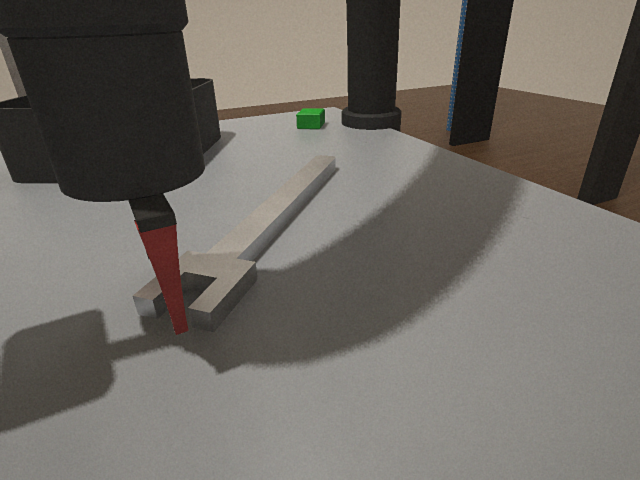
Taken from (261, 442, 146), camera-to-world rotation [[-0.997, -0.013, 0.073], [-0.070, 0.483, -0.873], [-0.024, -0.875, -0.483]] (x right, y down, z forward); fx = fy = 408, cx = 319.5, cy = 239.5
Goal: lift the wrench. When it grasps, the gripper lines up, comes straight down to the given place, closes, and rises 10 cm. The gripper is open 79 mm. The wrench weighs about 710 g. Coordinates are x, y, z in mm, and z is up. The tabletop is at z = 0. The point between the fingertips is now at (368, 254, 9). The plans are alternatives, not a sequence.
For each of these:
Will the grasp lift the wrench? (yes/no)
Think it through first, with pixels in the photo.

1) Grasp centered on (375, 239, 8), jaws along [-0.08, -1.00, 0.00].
Open fingertips: (128, 316) and (191, 243)
Their height above the table: 8 mm
Way in: clear.
The fingers overlap it by 5 mm from their tips.
They only catch its edge, so the first finger pushes it aside.
Answer: no

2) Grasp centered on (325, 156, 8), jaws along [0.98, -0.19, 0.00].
Open fingertips: (223, 212) and (317, 222)
Their height above the table: 8 mm
Way in: clear.
The fingers overlap it by 5 mm from their tips.
Width at the pads: 22 mm
Once gripped, the pads press on it head-on.
Weight: about 710 g
Center of mass: (269, 218), 1 mm horizontally from the middle of where it's gripped
The pads can hold that.
Answer: yes

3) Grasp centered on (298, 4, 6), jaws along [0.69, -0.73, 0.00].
Open fingertips: (296, 151) and (341, 167)
Their height above the table: 6 mm
Way in: clear.
The fingers overlap it by 7 mm from their tips.
They only catch its edge, so the first finger pushes it aside.
Answer: no

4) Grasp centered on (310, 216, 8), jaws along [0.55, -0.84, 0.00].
Open fingertips: (252, 233) and (301, 287)
Their height above the table: 8 mm
Way in: a finger hits the wrench at (255, 225).
Answer: no

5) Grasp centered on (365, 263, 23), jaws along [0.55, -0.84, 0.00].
Open fingertips: (147, 246) and (173, 317)
Their height above the table: 23 mm
Way in: clear.
Between the pads: nothing. They close 10 mm short of it.
Answer: no
